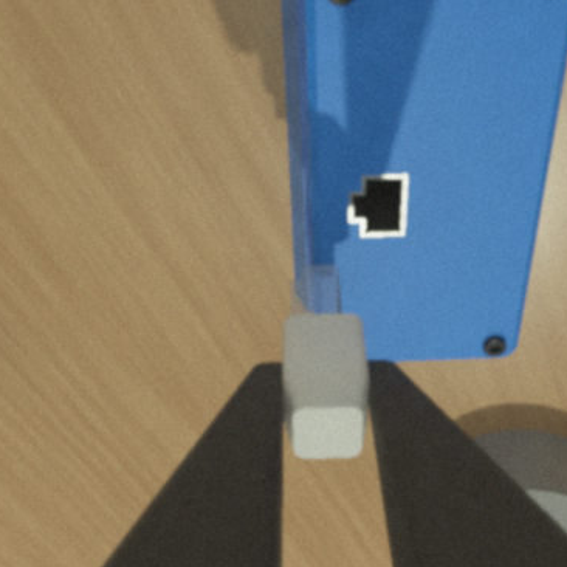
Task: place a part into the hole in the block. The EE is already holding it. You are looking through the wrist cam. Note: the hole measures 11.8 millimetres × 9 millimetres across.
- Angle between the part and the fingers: 19°
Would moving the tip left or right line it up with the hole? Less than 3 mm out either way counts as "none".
Right
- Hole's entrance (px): [383, 206]
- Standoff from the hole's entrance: 6 mm
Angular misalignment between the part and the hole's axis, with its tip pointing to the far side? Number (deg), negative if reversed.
0
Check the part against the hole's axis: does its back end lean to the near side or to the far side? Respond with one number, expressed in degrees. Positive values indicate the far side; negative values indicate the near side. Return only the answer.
0
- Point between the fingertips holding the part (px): [324, 370]
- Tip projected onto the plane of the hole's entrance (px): [318, 269]
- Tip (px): [319, 289]
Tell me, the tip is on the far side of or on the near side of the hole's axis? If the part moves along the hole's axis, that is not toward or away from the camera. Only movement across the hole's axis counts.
Far side
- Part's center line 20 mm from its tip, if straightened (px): [323, 364]
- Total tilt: 0°
